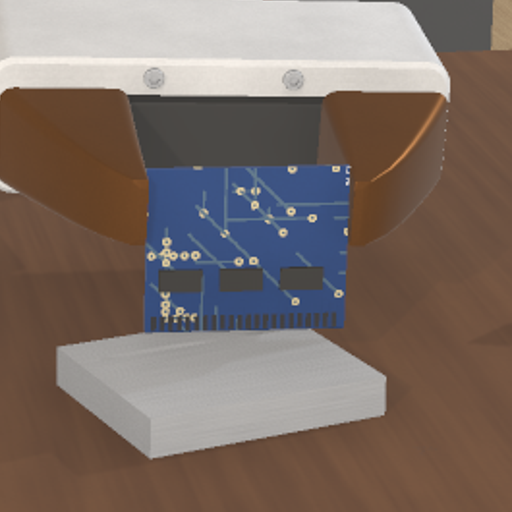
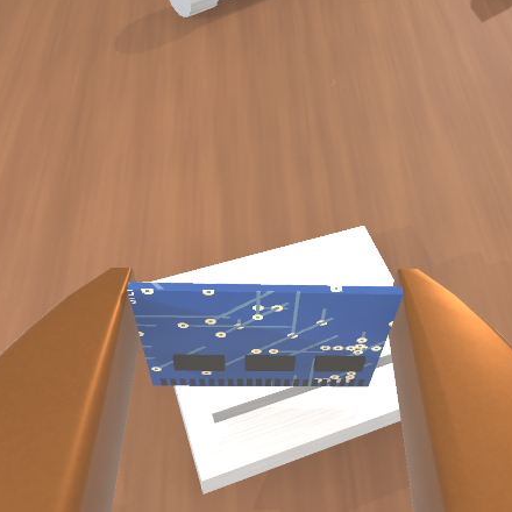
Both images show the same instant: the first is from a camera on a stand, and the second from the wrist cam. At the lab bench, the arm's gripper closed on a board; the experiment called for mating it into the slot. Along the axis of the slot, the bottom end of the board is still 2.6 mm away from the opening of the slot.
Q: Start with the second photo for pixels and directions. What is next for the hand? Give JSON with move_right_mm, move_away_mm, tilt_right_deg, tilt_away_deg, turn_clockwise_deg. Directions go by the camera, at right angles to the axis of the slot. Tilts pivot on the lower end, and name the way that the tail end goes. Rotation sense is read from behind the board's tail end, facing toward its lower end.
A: {"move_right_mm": 11.6, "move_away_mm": 3.1, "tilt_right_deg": 1, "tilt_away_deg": 0, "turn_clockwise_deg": -20}
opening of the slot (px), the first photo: x=193, y=343
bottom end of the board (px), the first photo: x=244, y=329
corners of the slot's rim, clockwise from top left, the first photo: x=98, y=357, x=280, y=327, x=285, y=329, x=102, y=360
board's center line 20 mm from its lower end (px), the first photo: x=246, y=247
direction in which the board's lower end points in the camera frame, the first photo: [-0.02, 0.95, 0.31]
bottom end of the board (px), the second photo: x=262, y=383
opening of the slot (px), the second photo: x=315, y=384
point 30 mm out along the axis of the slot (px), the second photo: x=332, y=317
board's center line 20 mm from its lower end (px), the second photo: x=264, y=340
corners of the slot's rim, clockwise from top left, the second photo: x=211, y=413, x=406, y=348, x=410, y=356, x=214, y=423
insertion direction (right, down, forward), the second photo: [-0.09, 0.63, 0.77]
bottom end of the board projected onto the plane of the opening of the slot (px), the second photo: x=261, y=388
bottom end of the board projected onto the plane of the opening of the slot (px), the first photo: x=244, y=340
